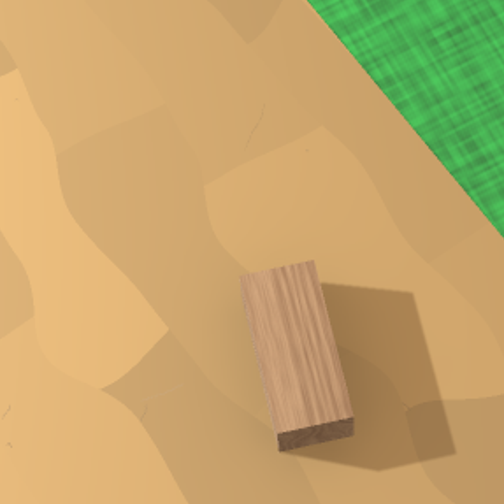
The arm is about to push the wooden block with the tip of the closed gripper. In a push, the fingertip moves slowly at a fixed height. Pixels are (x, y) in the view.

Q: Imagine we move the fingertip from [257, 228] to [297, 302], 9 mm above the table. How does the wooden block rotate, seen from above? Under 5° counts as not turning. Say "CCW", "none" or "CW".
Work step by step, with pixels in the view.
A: In the view, it goes mostly down.
The center of mass is at [296, 355].
The push's line passes right of the center of mass.
Pushing down, right of the center of mass, turns it clockwise.
Answer: CW
